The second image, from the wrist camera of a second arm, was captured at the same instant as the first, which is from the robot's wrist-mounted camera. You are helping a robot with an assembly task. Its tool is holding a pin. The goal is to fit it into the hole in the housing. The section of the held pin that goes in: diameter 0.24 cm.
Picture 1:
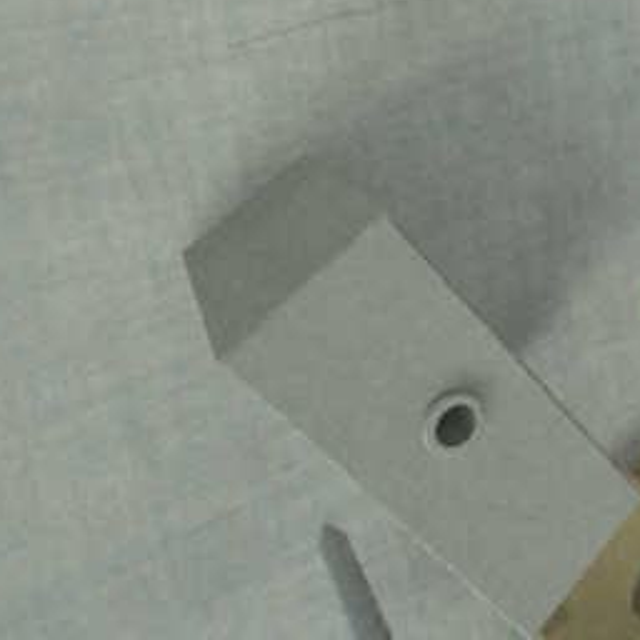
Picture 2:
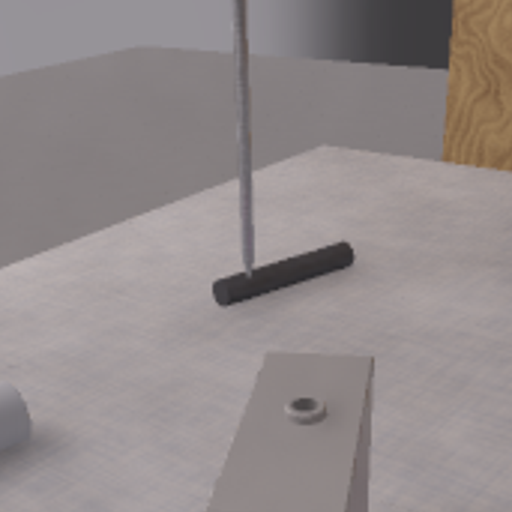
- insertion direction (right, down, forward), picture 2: [0.05, 0.84, 0.55]
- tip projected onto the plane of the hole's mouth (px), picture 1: [289, 441]
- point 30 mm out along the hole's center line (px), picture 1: [562, 552]
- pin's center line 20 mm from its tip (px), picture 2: [245, 168]
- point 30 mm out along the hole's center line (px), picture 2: [305, 243]
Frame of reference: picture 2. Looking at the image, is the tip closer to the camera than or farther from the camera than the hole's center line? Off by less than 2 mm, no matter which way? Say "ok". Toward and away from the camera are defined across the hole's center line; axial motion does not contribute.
farther
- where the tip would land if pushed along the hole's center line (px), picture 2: [252, 366]
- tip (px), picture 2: [249, 278]
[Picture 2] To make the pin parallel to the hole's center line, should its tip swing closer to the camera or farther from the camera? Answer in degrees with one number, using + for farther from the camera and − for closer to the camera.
0
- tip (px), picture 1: [324, 523]
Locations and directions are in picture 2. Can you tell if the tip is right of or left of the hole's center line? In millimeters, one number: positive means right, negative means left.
-9.9
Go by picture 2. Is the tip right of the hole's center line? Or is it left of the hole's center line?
left
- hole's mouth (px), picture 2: [305, 404]
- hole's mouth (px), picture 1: [456, 425]
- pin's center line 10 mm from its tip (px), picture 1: [350, 582]
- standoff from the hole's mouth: 18.3 mm
